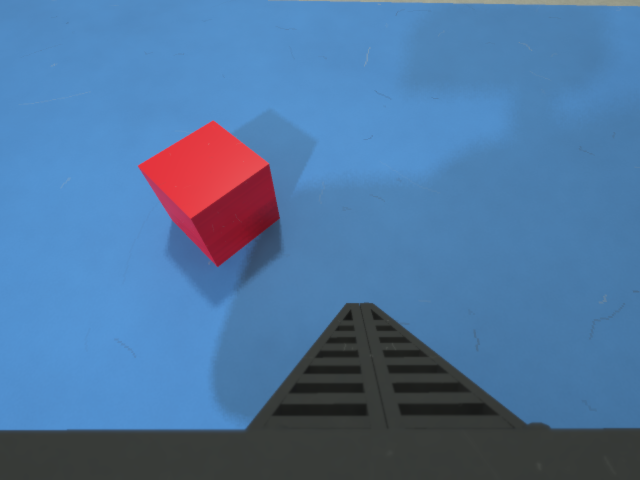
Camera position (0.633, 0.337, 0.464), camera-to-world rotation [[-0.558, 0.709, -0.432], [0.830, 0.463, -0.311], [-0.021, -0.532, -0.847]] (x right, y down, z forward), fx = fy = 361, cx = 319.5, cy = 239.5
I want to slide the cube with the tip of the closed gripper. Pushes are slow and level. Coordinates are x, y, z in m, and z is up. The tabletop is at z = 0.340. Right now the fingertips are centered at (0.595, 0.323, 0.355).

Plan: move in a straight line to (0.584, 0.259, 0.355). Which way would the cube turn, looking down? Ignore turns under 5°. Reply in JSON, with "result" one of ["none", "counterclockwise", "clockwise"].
{"result": "none"}

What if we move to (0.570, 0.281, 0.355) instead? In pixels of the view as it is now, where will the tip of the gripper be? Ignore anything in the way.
(296, 207)

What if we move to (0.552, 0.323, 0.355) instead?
(419, 224)

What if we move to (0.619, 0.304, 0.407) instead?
(217, 272)

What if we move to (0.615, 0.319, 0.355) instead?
(310, 366)
